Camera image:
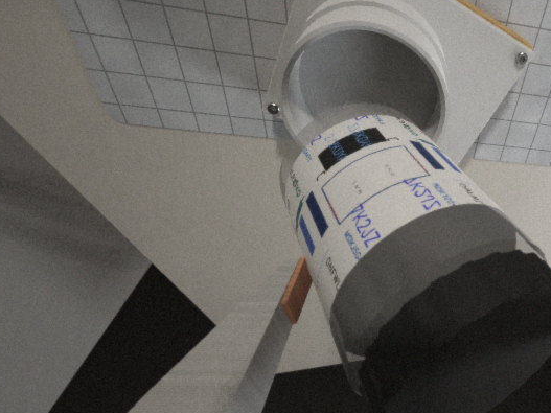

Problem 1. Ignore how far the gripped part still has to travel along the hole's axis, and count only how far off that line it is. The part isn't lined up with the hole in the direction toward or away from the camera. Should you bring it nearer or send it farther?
Nearer

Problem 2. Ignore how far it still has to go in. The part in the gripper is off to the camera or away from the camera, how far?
Away from the camera, 12.2 mm.

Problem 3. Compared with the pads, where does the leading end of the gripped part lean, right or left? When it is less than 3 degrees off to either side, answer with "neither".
Left

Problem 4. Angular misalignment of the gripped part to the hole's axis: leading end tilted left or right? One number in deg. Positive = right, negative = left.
-23.8

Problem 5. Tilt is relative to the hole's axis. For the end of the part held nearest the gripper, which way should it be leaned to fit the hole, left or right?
left

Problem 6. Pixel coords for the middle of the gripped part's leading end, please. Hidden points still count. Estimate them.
(358, 171)

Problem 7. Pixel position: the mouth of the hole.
(366, 110)

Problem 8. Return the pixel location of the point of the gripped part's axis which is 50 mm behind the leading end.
(410, 251)

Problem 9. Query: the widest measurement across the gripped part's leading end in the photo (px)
140 px

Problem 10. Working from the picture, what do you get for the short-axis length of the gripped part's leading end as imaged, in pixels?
113 px

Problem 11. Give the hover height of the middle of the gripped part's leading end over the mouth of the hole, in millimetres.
30.1 mm

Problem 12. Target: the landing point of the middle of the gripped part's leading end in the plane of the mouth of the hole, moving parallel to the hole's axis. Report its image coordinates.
(365, 134)

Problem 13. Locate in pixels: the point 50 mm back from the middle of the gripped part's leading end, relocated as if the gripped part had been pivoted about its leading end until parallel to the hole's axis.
(341, 265)

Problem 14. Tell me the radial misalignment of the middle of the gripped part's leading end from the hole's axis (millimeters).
12.3 mm

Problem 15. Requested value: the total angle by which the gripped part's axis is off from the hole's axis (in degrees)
24.8 degrees
